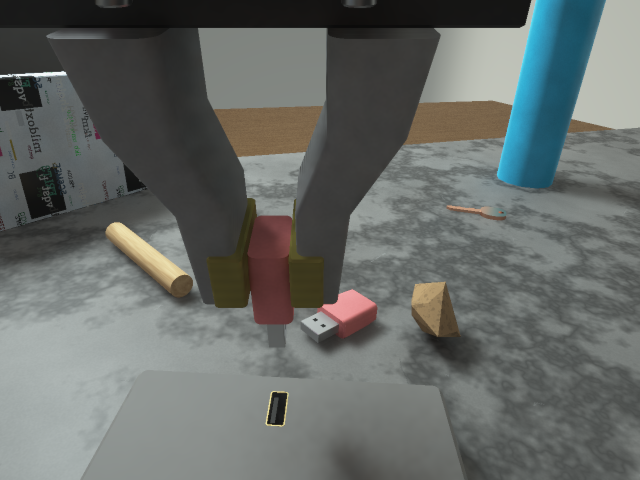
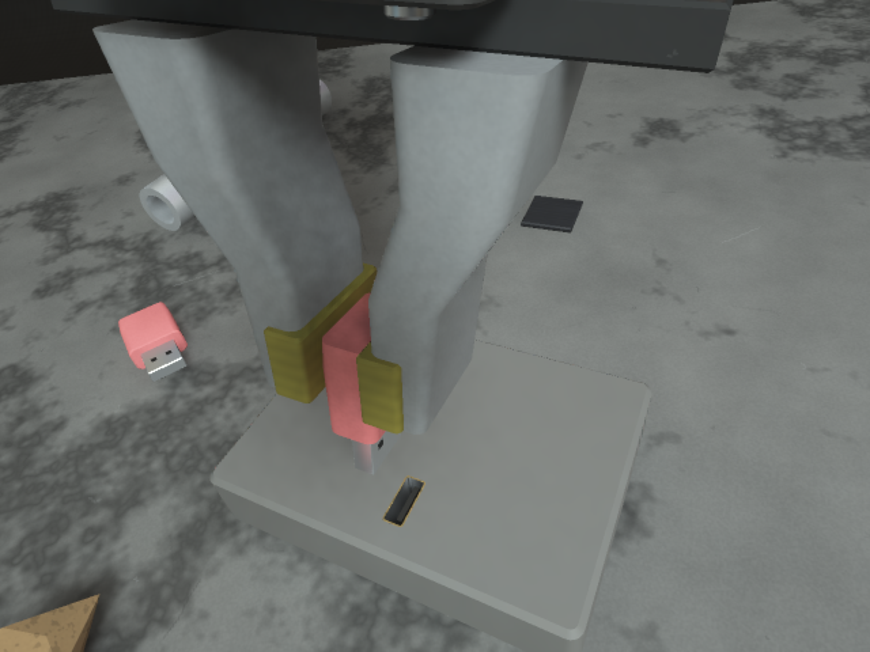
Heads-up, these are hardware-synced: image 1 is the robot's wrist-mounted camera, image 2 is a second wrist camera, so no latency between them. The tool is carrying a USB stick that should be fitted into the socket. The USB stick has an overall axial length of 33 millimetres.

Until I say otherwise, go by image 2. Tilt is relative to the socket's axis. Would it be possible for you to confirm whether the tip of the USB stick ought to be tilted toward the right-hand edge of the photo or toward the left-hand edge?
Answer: It ought to be tilted toward the right-hand edge.
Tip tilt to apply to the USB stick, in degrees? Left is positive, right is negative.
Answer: -8°
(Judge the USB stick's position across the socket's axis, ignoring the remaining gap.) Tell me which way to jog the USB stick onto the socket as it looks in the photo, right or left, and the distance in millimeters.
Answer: Right, 2.5 millimeters
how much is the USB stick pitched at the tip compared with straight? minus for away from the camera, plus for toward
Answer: +6°
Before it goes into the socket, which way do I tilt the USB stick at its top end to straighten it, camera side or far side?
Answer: Camera side
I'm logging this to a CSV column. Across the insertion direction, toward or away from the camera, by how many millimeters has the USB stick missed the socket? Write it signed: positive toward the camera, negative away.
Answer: 2.8
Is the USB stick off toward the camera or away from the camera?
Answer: toward the camera
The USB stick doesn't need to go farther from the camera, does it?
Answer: Yes, it does.
